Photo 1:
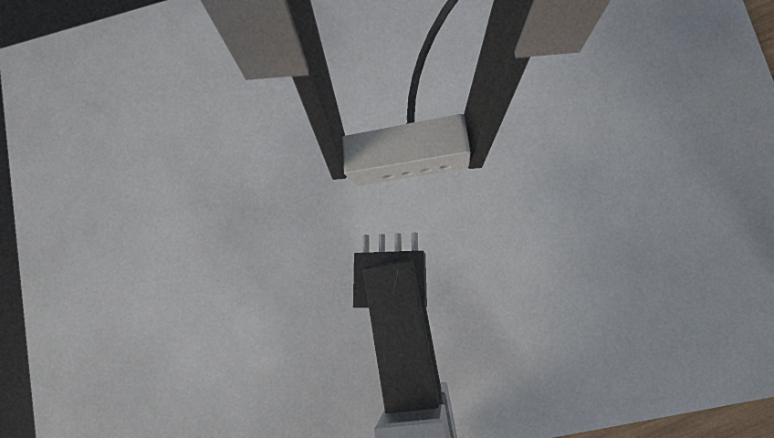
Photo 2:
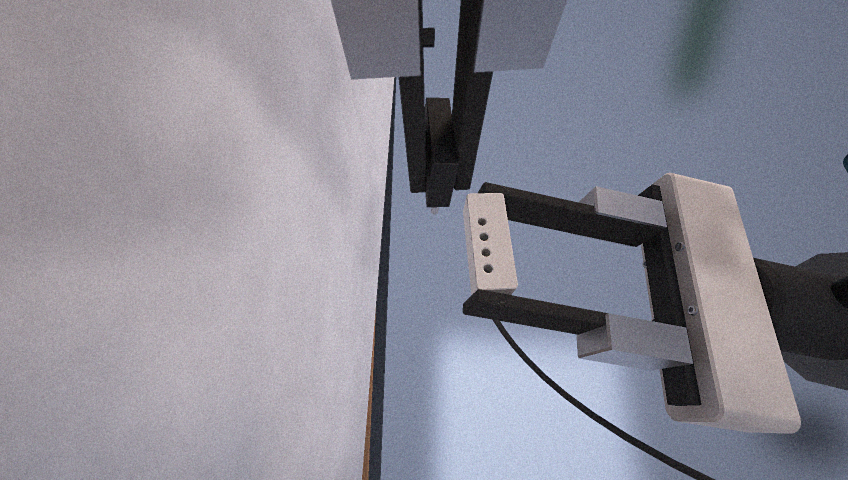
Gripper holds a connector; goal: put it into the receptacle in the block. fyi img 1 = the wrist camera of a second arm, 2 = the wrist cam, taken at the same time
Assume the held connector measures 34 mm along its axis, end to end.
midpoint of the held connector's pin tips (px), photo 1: [389, 234]
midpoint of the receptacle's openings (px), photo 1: [416, 172]
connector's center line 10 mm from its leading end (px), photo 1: [390, 254]
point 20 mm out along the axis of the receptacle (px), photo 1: [422, 218]
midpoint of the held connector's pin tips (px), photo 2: [432, 188]
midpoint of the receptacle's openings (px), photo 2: [484, 244]
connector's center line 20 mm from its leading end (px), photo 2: [437, 156]
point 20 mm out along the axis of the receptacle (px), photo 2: [492, 224]
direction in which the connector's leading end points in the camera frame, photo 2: [-0.08, 0.50, 0.86]
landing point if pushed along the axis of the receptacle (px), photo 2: [430, 211]
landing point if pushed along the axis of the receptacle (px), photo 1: [385, 193]
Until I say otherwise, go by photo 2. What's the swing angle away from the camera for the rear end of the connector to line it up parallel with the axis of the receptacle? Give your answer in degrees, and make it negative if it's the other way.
-5.9
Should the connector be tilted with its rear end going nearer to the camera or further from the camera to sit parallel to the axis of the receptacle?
nearer
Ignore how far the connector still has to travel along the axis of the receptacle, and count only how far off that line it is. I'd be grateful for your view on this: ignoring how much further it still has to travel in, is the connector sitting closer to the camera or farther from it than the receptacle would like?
farther
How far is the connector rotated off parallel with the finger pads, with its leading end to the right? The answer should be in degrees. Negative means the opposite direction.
-5.8
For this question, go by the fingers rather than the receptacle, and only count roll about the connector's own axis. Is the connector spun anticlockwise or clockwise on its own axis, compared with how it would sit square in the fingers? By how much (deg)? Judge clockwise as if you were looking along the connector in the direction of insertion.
anticlockwise, 0.4°
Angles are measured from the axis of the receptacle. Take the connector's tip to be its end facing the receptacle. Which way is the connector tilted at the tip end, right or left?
Left
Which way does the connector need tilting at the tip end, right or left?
Right
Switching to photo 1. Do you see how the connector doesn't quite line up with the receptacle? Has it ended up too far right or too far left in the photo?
It's ended up too far left.
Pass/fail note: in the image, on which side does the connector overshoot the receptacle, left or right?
Left
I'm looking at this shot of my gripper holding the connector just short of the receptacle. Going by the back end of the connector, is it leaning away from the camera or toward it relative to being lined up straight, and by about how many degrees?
Toward the camera, 2.8°
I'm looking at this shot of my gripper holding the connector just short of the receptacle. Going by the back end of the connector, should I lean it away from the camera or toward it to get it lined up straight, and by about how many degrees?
Away from the camera, 2.8°
